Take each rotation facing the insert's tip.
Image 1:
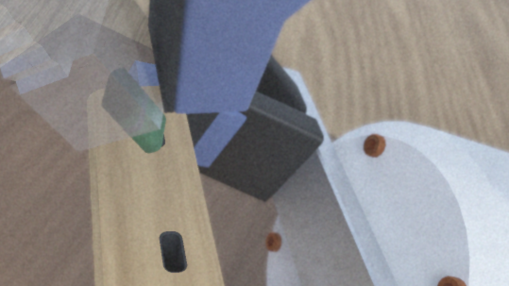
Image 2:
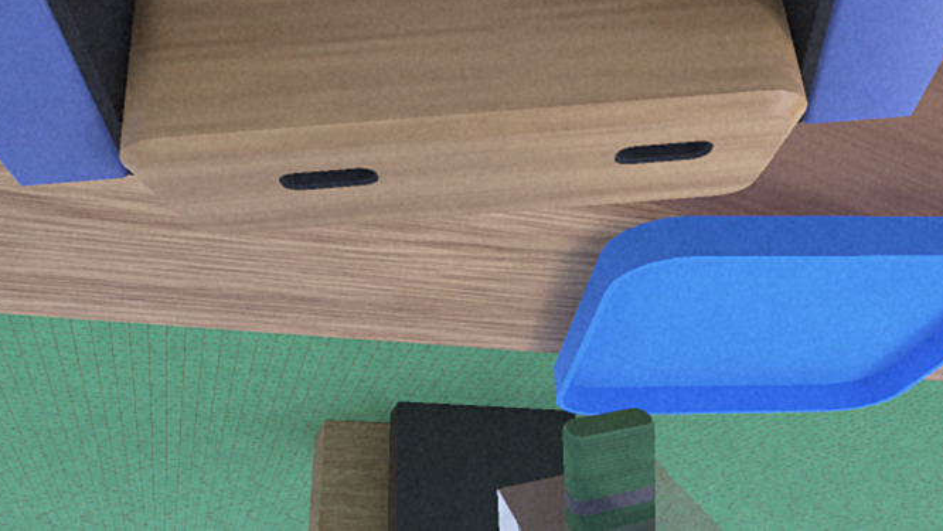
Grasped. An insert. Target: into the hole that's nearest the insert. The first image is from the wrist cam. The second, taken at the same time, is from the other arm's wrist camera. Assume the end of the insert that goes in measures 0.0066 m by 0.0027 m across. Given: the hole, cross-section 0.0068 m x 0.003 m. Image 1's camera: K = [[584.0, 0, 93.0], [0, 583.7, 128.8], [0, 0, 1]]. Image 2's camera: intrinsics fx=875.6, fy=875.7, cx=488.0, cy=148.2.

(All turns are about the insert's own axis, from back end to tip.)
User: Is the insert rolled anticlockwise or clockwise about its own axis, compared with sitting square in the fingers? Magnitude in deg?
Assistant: 17° anticlockwise
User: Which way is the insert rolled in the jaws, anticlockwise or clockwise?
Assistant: Anticlockwise
